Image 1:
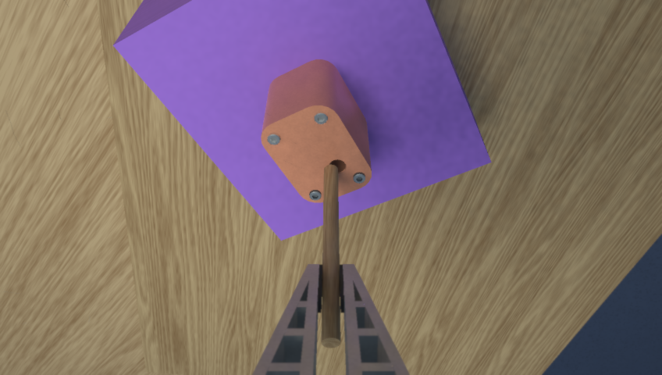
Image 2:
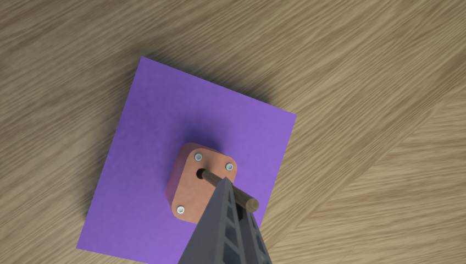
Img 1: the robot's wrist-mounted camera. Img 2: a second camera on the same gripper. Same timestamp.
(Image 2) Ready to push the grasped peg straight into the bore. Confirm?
Not yet. Move the grasped peg 2.7 mm to the left and 0.8 mm toward the top of the picture. Then push it straight in.
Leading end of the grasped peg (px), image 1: (331, 169)
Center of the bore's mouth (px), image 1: (337, 166)
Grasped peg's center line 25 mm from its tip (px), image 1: (331, 219)
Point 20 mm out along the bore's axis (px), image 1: (338, 203)
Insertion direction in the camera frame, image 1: [-0.01, -0.66, 0.75]
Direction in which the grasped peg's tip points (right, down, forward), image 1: [0.00, -0.69, 0.72]
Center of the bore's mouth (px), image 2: (201, 173)
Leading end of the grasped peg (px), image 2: (206, 174)
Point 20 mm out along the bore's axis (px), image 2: (209, 180)
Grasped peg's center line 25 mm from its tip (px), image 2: (218, 183)
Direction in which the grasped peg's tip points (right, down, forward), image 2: [-0.31, -0.05, 0.95]
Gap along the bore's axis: 0.2 mm
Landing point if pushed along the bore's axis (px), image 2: (206, 174)
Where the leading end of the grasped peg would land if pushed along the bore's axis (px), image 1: (330, 169)
